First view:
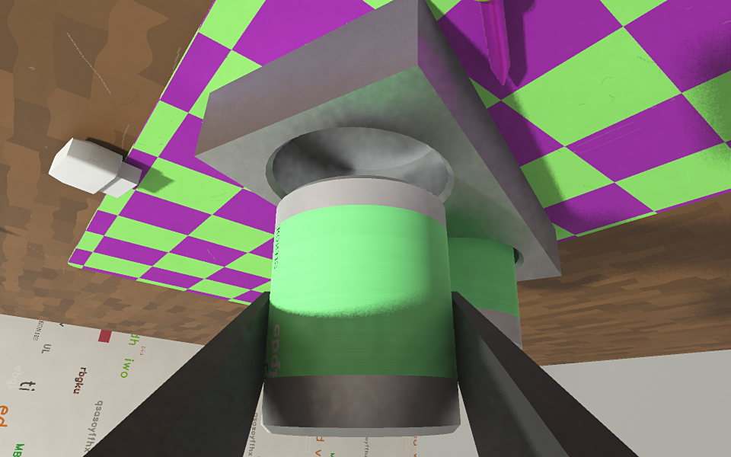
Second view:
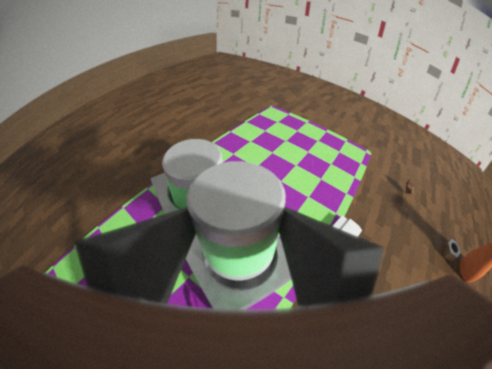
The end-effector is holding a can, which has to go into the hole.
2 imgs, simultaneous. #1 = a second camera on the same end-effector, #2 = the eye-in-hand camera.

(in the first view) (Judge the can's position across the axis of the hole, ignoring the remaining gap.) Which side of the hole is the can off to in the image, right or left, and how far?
Right, 1.0 mm
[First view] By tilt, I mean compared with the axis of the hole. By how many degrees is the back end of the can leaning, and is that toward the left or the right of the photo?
3°, toward the right.
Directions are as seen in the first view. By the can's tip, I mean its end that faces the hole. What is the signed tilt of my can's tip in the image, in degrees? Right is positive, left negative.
-3°
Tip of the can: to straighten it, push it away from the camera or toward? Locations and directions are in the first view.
Away
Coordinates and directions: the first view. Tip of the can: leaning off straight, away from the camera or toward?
Toward
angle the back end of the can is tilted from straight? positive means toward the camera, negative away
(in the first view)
-3°
